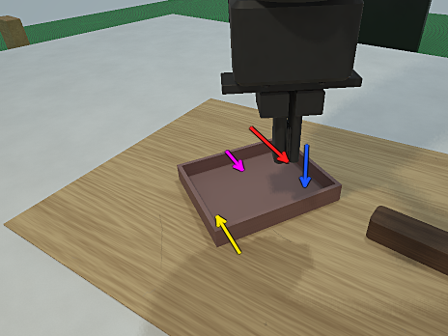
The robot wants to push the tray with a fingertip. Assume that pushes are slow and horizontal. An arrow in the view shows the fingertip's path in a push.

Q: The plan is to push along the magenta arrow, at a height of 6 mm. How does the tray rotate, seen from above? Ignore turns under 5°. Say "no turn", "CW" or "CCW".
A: no turn
